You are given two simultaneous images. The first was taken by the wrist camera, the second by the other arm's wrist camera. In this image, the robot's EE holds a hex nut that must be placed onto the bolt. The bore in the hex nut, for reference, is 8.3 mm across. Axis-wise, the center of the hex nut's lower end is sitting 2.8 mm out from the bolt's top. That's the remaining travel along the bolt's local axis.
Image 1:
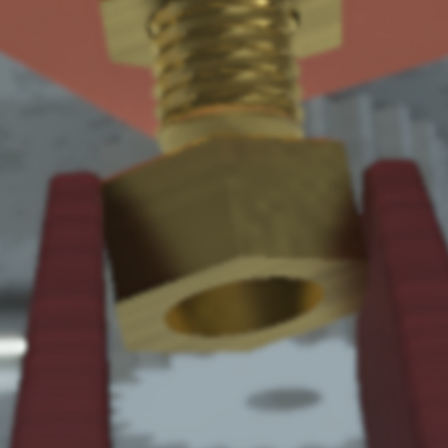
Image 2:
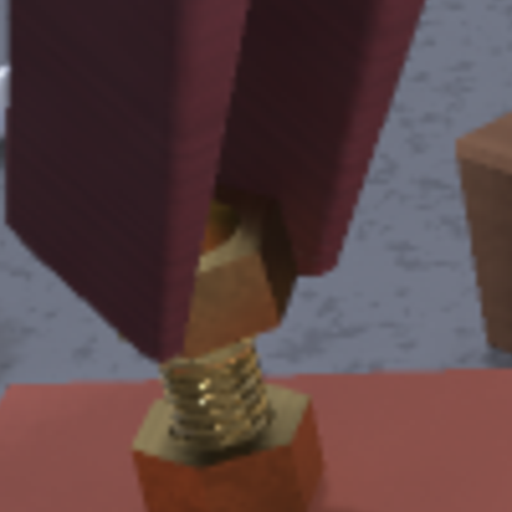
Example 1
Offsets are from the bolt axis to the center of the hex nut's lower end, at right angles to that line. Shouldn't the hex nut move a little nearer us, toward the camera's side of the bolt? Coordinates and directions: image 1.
No
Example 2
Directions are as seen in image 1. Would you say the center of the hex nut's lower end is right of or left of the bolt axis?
Left
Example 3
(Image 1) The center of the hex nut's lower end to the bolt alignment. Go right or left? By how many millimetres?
Right, 0.6 mm
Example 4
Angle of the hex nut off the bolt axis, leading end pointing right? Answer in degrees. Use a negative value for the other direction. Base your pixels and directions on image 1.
-6
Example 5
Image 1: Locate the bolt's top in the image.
[231, 143]
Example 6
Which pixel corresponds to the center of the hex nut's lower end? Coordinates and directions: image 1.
[221, 185]
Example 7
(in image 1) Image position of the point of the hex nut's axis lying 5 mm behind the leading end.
[238, 274]
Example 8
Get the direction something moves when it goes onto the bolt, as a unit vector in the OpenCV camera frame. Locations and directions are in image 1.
[-0.05, -0.90, 0.43]
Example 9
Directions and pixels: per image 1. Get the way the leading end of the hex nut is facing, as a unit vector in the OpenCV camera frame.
[-0.17, -0.89, 0.43]
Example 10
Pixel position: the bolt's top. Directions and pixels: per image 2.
[203, 342]
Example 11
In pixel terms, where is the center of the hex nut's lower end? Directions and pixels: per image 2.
[211, 308]
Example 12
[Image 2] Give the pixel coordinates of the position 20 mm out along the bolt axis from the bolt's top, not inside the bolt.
[147, 97]
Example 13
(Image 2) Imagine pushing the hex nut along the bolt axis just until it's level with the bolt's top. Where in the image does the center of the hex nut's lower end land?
[218, 341]
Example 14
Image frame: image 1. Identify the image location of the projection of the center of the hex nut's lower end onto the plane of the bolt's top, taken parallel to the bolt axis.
[218, 136]
